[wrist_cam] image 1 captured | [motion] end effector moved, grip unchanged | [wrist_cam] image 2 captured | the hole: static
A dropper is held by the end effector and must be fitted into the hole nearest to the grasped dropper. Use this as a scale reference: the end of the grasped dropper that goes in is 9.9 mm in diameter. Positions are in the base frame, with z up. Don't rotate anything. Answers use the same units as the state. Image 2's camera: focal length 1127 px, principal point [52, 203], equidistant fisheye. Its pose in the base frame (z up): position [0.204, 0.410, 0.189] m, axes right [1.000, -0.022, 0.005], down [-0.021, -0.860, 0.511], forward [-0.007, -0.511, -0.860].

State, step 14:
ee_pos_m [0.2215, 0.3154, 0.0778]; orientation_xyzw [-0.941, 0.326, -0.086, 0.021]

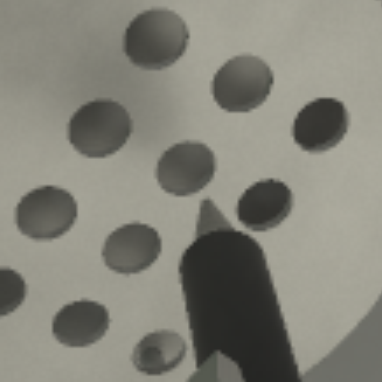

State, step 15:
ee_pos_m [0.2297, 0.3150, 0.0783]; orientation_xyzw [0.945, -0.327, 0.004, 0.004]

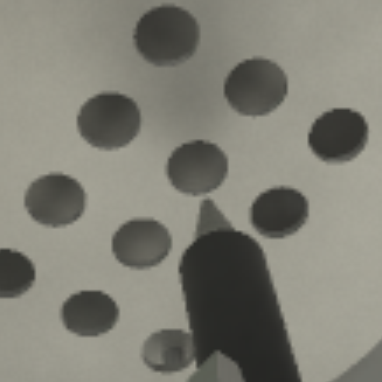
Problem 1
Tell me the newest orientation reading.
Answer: [0.945, -0.327, 0.004, 0.004]

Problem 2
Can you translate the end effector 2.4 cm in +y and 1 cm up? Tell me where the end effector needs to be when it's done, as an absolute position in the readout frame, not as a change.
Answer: [0.2297, 0.3390, 0.0883]

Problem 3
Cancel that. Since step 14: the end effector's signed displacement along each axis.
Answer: [0.0082, -0.0004, 0.0005]

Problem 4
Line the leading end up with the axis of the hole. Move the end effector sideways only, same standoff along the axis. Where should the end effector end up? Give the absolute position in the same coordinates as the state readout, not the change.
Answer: [0.2294, 0.3152, 0.0783]
